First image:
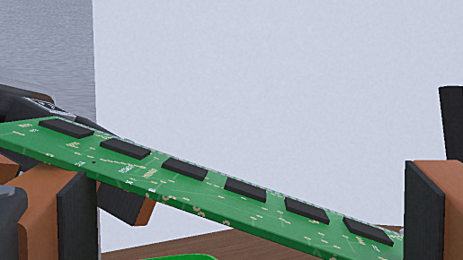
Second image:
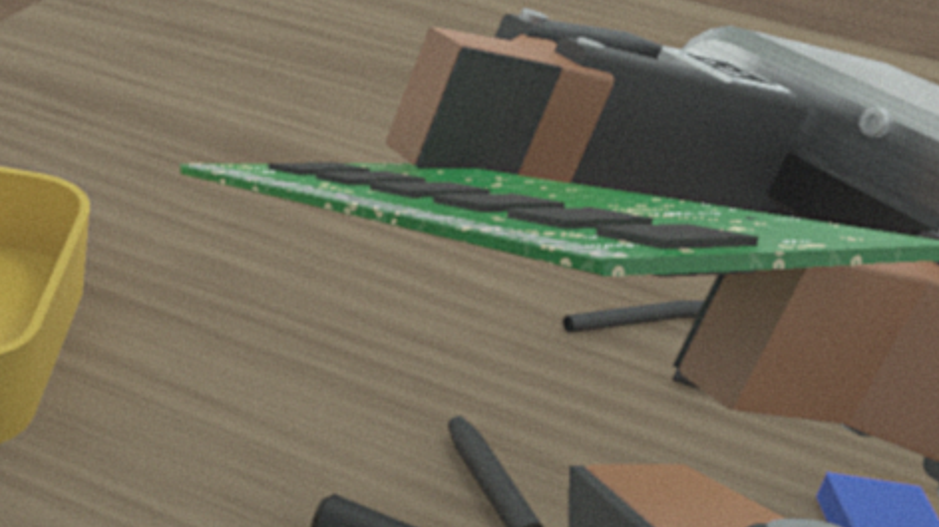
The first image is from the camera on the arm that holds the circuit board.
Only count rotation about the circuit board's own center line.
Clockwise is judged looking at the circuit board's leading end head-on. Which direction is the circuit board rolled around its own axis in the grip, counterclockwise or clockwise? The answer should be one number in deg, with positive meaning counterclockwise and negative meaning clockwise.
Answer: 19
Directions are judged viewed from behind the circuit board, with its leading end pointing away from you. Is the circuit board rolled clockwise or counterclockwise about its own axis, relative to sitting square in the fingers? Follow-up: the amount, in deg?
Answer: 19 deg clockwise
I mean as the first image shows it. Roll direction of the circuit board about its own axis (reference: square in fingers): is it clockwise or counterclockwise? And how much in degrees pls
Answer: 19 deg clockwise
